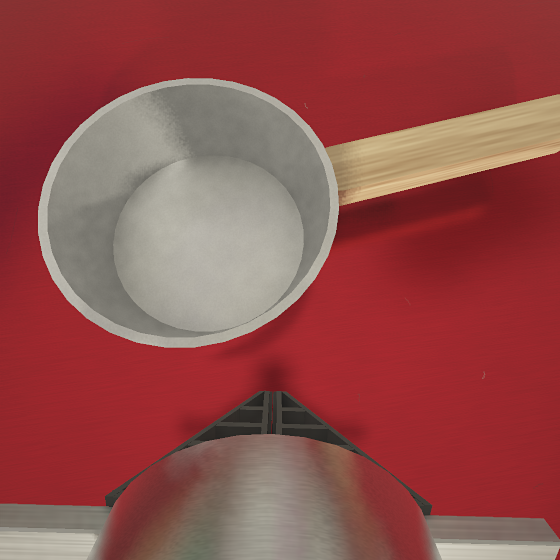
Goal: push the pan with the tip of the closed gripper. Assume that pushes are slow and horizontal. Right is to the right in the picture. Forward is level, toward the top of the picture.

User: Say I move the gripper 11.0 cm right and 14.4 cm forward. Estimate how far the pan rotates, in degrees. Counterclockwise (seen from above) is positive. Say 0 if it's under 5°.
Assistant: 16

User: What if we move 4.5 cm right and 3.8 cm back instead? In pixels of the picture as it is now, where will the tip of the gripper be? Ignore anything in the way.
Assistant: (407, 524)

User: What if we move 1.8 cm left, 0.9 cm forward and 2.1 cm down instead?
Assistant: (230, 375)

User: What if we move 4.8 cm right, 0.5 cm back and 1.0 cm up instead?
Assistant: (418, 419)

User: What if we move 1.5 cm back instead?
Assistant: (272, 445)

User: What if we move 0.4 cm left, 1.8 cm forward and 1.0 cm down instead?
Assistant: (264, 350)
